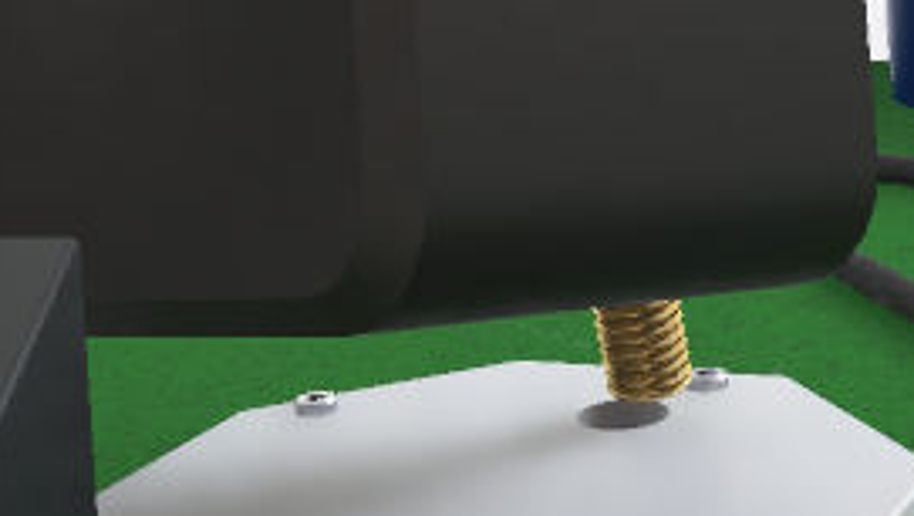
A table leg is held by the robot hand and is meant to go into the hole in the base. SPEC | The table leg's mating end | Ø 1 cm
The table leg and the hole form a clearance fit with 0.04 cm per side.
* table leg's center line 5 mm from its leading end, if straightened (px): [646, 341]
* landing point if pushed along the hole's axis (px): [652, 411]
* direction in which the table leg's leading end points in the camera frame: [0.17, 0.96, 0.24]
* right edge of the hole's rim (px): [670, 410]
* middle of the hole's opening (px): [623, 414]
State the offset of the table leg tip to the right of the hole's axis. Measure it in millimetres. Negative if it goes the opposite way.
3.4
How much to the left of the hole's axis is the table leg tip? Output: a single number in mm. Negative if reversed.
-3.4
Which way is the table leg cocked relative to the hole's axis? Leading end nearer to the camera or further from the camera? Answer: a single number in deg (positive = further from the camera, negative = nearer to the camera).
7
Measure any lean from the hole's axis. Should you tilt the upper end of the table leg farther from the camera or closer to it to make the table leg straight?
farther
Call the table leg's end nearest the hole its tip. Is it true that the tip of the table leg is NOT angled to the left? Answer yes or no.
yes
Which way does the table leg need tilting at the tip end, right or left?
Left
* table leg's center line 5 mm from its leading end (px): [643, 344]
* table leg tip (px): [650, 384]
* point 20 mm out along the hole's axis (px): [608, 242]
